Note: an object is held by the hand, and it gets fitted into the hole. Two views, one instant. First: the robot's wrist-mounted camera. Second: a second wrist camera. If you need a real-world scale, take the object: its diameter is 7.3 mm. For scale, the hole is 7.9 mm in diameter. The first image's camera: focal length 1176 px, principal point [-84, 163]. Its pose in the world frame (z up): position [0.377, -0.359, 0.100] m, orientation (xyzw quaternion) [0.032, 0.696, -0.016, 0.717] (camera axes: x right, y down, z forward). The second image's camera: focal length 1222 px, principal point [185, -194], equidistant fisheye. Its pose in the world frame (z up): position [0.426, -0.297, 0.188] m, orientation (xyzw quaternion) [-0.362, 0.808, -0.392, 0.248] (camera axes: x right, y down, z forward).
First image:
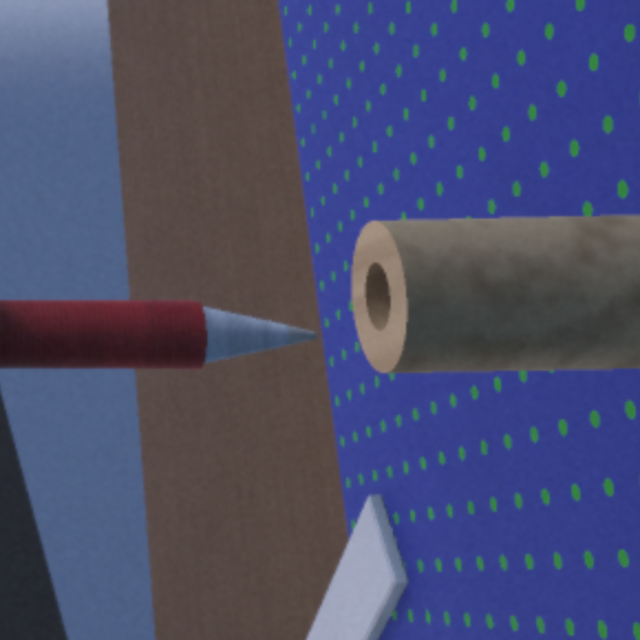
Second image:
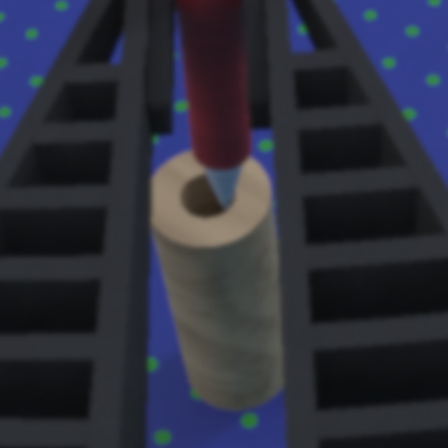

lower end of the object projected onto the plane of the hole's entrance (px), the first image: [412, 333]
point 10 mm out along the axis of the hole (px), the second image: [200, 151]
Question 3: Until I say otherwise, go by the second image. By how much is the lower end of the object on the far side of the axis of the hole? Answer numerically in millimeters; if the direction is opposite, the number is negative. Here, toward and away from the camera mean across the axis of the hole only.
-10.2
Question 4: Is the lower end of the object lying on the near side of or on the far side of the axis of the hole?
near side
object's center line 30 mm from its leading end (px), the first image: [37, 334]
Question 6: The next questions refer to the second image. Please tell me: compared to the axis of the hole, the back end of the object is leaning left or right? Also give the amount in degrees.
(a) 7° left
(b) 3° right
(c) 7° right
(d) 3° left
b
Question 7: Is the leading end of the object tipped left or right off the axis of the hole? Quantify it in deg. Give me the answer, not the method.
left, 3°
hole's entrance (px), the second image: [208, 195]
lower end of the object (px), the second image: [226, 207]
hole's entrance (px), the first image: [377, 296]
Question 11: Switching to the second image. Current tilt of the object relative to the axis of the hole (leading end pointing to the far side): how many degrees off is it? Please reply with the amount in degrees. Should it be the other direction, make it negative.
1
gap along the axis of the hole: 10.3 mm
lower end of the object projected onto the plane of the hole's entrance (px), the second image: [233, 251]
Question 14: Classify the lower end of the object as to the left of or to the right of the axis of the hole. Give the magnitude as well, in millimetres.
right, 2.2 mm
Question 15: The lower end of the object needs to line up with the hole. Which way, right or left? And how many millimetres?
left, 2.2 mm
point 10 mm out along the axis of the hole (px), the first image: [290, 298]
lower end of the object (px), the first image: [315, 335]
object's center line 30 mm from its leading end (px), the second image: [214, 50]
